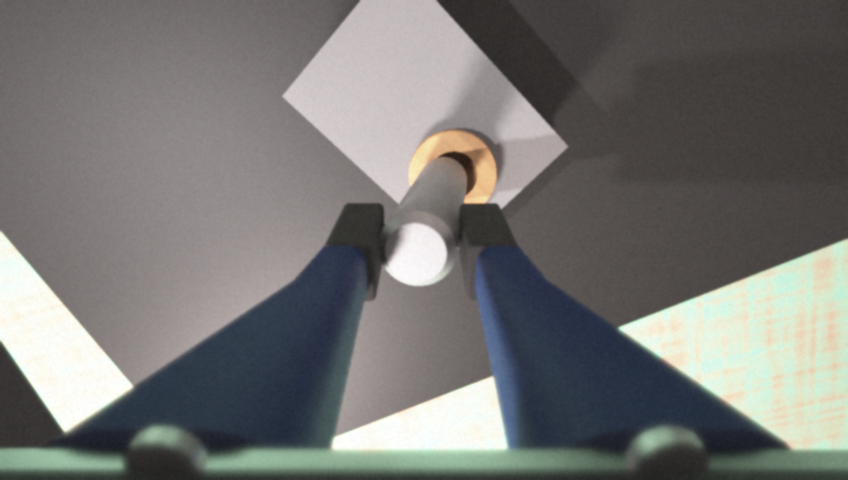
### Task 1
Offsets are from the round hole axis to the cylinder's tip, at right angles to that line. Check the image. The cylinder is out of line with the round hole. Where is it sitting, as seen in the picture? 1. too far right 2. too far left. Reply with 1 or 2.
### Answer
2
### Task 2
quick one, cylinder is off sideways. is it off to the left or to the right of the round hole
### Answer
to the left
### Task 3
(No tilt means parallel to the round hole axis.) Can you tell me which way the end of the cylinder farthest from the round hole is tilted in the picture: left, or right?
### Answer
Left
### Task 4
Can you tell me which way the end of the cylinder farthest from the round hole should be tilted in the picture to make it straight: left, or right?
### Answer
Right
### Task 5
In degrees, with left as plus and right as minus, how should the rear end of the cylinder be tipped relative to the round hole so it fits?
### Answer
-6.8°
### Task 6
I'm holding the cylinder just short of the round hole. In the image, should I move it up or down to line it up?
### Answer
up
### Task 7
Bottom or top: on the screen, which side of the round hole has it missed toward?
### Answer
bottom
